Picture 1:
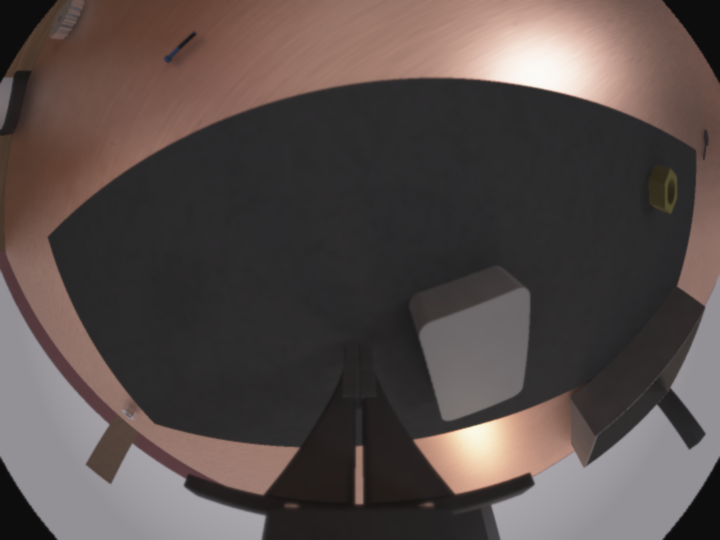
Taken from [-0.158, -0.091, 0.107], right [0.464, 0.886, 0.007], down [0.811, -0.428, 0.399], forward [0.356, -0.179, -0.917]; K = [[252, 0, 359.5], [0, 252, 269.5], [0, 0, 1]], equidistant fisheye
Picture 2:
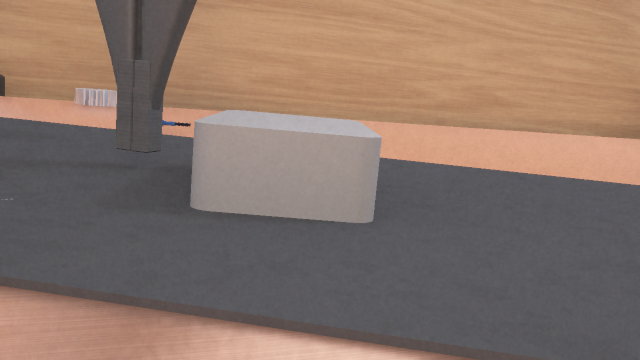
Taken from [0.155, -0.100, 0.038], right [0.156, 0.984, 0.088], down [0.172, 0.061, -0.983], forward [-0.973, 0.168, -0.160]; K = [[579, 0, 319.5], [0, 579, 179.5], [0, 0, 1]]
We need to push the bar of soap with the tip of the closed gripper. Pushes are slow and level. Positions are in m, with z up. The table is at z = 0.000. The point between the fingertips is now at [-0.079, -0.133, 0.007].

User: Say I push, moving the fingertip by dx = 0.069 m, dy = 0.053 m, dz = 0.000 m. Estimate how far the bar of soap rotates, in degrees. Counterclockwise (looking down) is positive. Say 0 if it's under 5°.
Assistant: 34
